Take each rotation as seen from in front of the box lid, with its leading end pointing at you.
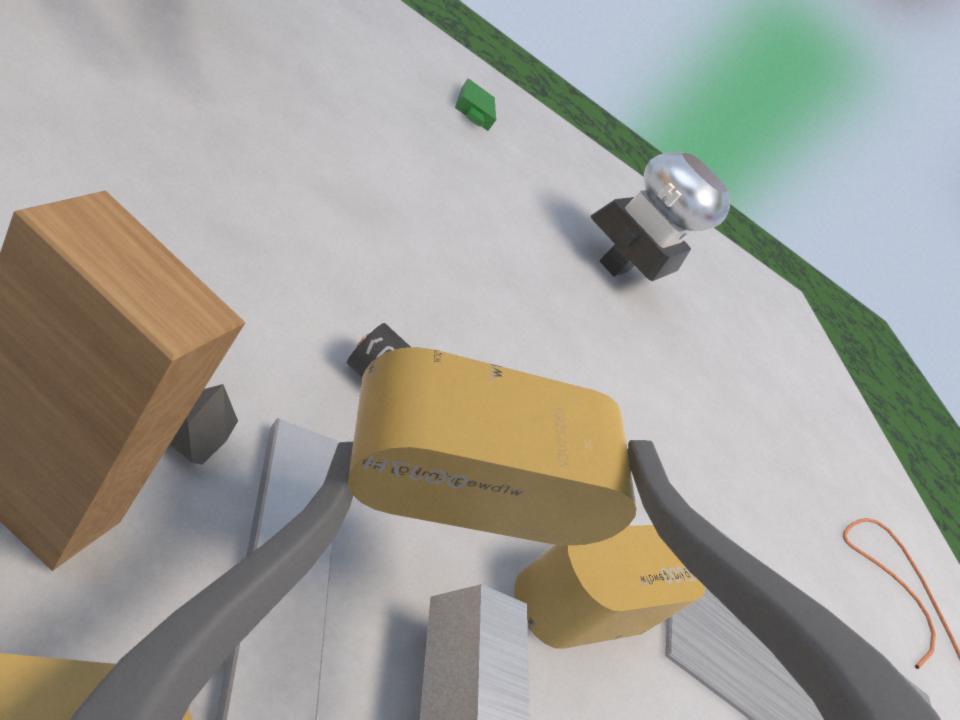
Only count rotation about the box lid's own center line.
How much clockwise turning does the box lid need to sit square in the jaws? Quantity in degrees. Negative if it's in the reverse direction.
22
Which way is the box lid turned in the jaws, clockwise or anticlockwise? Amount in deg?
Anticlockwise, 22 degrees
